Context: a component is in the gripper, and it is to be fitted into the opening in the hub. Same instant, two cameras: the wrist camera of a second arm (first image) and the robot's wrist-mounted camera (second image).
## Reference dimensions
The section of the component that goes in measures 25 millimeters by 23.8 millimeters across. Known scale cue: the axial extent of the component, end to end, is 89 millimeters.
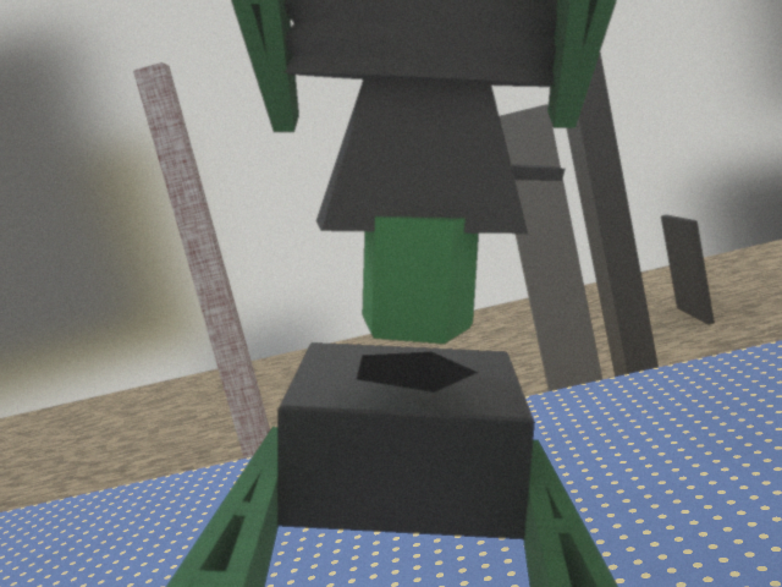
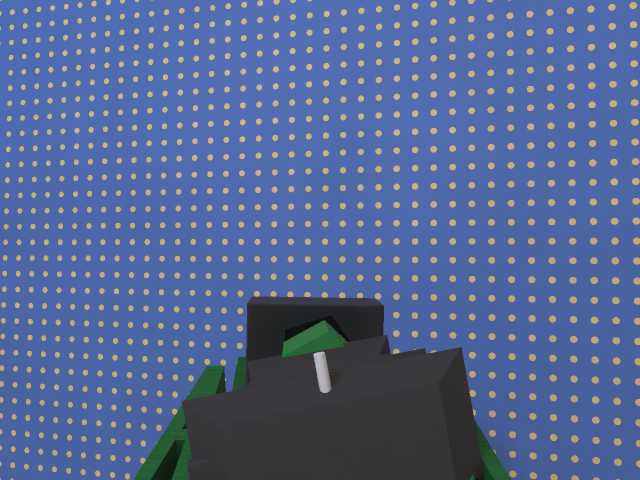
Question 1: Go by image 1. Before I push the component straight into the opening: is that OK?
No. Twist the component 12° clockwise, as seen from its rear end. Then slide it straight in.
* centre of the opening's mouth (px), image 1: [412, 369]
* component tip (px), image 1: [414, 328]
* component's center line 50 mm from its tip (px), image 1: [425, 90]
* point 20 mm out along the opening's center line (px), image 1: [416, 280]
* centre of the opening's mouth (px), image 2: [317, 354]
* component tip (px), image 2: [319, 358]
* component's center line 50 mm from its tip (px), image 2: [327, 398]
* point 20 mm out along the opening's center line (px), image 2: [320, 366]
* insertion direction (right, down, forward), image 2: [-0.04, -0.01, 1.00]
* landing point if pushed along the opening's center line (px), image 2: [318, 352]
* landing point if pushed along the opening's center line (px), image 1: [412, 368]
